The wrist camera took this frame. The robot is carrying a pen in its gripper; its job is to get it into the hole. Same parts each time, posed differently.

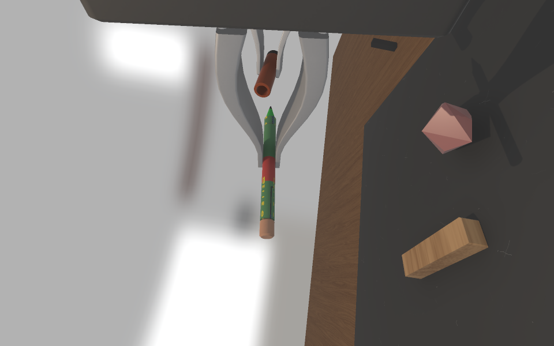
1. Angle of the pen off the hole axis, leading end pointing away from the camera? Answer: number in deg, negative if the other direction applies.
-4

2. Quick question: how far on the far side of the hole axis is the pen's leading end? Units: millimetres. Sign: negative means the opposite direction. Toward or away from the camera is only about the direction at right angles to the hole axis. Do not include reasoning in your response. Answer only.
2

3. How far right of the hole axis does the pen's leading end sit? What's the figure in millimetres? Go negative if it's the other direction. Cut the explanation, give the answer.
10
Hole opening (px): x=262, y=90
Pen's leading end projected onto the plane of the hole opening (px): x=273, y=96

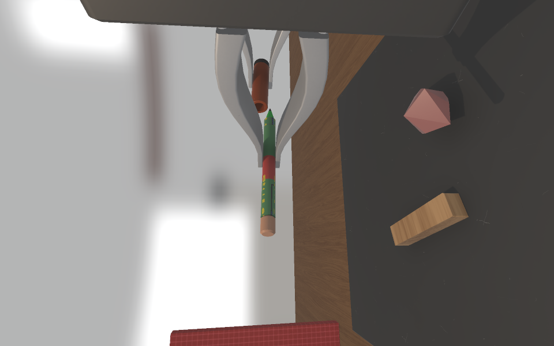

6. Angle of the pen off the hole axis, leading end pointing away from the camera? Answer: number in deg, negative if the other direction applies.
4

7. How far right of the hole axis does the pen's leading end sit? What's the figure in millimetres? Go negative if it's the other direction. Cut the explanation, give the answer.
9
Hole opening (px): x=259, y=107
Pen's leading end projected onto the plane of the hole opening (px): x=270, y=107

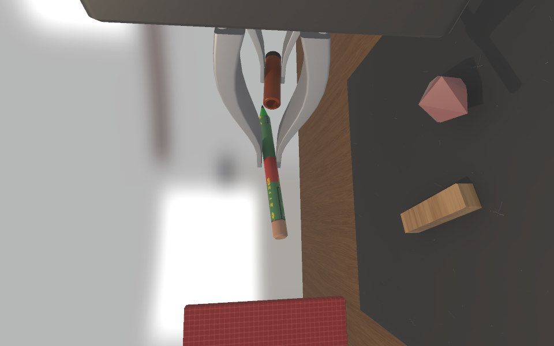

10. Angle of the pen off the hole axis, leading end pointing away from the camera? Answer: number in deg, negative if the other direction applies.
3

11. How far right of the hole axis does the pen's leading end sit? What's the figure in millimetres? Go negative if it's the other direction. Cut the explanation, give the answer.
-7
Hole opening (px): x=271, y=104
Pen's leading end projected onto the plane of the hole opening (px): x=262, y=103

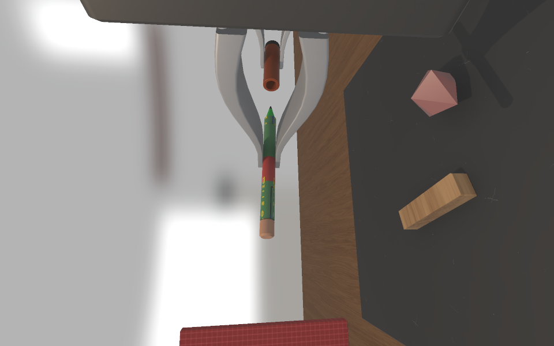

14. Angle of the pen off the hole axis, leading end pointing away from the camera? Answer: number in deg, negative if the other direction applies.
0

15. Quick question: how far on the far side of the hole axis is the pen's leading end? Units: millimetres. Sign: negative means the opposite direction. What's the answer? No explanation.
0

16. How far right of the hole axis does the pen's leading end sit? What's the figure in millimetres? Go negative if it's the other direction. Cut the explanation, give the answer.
0
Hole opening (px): x=271, y=85
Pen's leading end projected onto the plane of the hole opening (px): x=271, y=85

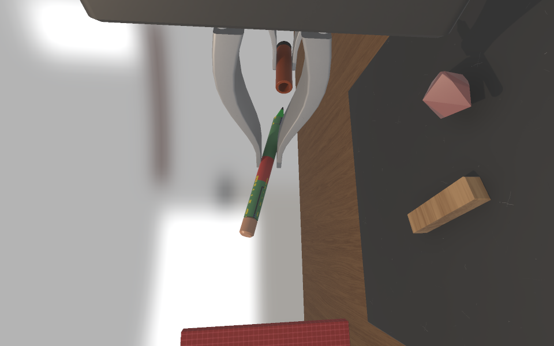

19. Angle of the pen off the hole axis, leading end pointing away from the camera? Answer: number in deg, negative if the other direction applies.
0

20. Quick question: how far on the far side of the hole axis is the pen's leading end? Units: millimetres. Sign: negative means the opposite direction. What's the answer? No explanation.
3

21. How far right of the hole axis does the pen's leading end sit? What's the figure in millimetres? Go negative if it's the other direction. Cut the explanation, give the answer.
-1
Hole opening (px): x=284, y=87
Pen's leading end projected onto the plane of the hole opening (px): x=282, y=90

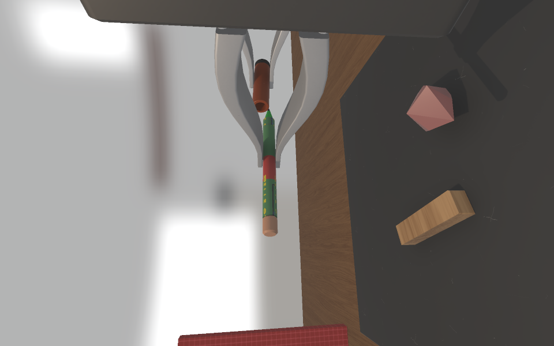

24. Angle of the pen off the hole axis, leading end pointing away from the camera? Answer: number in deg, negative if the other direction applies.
3

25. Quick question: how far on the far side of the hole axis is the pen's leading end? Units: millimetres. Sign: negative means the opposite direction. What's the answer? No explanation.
-1

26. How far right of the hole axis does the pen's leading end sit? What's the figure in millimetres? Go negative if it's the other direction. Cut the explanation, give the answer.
6
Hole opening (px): x=260, y=106
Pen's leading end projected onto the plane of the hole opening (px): x=268, y=106

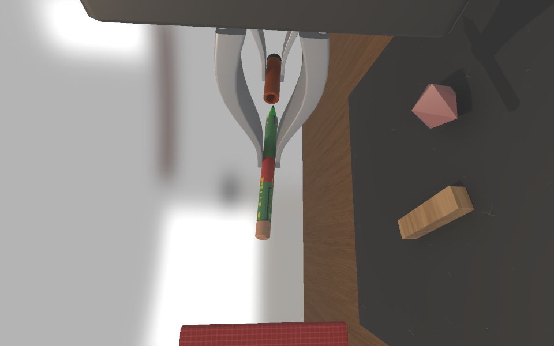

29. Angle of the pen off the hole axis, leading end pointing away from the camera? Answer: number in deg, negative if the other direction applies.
-2

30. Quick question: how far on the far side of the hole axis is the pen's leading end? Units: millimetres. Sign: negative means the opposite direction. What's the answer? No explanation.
-11

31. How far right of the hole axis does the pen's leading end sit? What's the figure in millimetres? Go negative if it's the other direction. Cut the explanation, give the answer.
2
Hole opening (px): x=271, y=98
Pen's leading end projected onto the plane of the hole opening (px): x=274, y=88

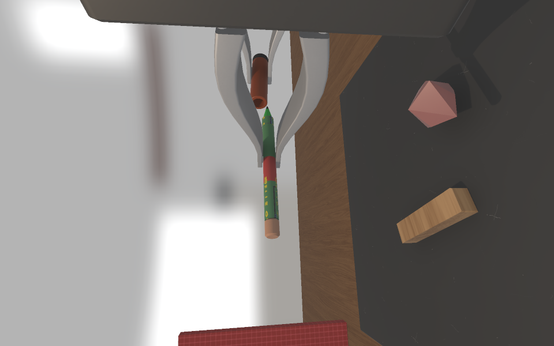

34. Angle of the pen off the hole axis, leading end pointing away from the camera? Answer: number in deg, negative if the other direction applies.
0

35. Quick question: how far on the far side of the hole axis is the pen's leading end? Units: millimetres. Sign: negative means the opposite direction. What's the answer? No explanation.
3

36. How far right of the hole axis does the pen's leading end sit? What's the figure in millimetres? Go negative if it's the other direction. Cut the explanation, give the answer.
7
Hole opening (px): x=258, y=103
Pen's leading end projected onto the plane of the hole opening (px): x=267, y=106
